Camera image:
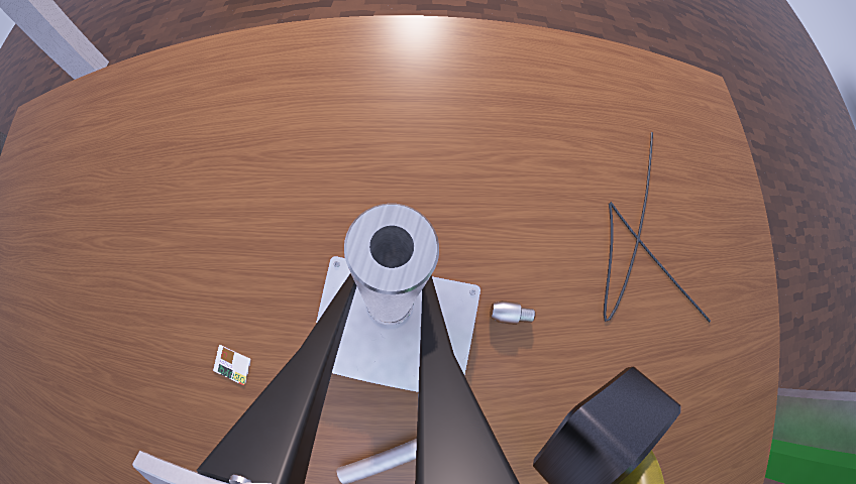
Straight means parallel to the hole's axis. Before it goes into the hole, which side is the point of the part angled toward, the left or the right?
It's angled toward the left.
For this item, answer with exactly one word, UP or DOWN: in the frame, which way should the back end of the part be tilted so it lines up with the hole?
DOWN
